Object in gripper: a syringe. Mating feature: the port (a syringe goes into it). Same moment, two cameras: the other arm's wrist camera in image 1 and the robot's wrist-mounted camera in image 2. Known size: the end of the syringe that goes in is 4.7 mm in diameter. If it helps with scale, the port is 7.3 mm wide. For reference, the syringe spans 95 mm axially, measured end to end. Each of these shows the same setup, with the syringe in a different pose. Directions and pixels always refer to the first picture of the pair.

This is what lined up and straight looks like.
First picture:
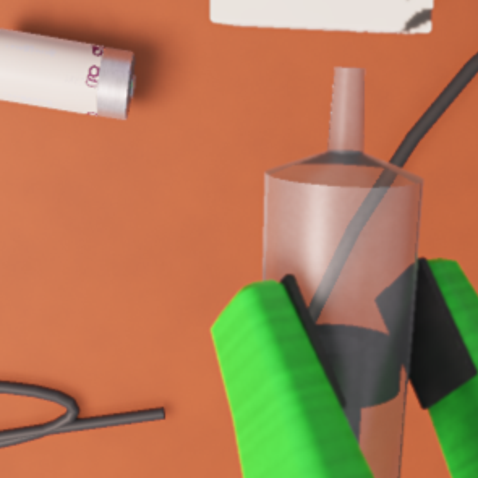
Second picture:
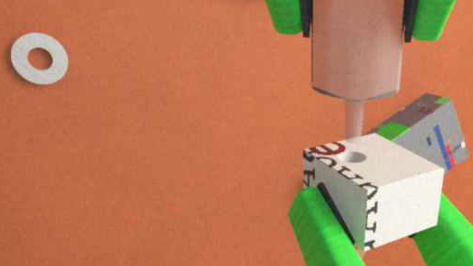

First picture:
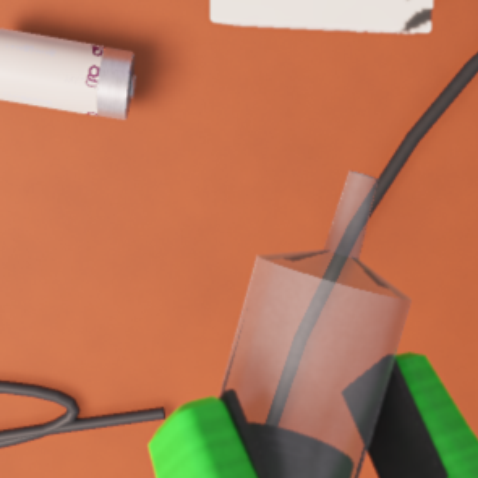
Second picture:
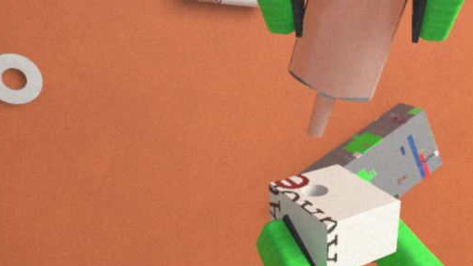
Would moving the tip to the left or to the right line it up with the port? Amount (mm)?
2.5 mm left
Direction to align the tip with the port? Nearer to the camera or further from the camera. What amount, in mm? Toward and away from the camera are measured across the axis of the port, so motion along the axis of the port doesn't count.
3.0 mm further
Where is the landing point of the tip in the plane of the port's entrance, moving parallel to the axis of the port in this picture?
(372, 30)
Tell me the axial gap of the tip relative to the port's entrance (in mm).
17.4
